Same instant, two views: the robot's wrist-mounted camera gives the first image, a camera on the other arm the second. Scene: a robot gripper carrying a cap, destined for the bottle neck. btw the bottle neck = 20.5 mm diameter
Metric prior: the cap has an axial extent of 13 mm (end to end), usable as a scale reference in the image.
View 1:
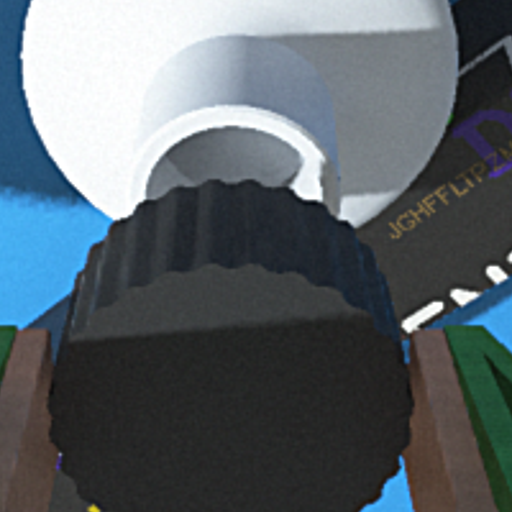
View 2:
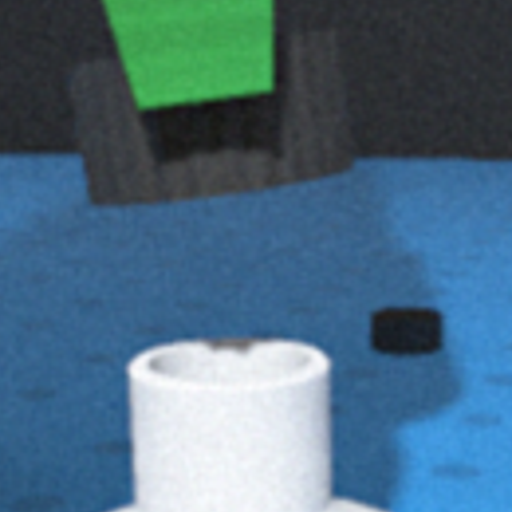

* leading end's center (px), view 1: (230, 323)
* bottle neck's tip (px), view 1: (233, 202)
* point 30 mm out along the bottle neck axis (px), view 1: (221, 431)
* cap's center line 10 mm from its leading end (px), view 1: (230, 397)
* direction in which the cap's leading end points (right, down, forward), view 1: [0.00, -0.45, 0.89]
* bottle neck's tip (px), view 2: (229, 360)
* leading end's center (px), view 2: (222, 184)
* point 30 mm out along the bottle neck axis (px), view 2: (218, 55)
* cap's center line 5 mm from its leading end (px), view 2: (215, 133)
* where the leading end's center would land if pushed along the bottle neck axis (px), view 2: (229, 360)
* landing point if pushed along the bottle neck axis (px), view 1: (236, 202)

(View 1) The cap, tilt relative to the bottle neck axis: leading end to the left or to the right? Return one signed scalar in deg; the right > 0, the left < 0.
-1

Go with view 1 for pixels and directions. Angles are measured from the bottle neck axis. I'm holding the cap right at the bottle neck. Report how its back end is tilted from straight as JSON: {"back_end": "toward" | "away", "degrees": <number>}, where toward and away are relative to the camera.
{"back_end": "toward", "degrees": 7}

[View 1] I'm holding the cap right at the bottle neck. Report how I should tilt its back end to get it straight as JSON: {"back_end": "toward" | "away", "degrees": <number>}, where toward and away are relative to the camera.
{"back_end": "away", "degrees": 7}
